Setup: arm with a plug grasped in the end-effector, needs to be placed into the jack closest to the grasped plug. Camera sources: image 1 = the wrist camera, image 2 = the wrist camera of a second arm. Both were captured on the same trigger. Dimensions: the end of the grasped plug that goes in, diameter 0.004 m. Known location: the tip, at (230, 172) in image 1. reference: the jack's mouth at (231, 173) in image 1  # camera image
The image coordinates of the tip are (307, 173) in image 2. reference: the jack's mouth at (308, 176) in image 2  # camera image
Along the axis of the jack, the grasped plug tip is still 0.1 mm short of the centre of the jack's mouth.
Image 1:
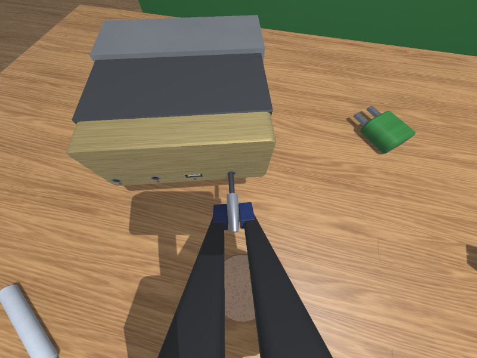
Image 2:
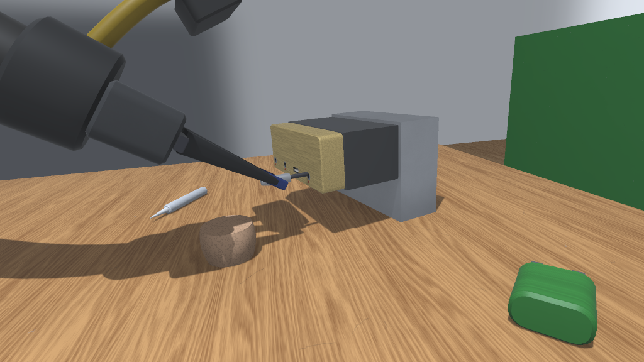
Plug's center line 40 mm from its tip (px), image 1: (234, 226)
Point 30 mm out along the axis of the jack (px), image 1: (234, 212)
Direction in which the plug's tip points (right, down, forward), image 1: [-0.07, -0.90, 0.42]
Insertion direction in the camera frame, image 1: [-0.07, -0.90, 0.42]
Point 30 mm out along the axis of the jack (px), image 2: (276, 182)
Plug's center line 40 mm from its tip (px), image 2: (265, 181)
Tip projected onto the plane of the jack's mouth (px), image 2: (307, 173)
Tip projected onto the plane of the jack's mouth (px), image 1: (230, 172)
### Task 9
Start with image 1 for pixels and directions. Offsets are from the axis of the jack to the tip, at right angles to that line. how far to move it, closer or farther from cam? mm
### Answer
farther, 2.3 mm
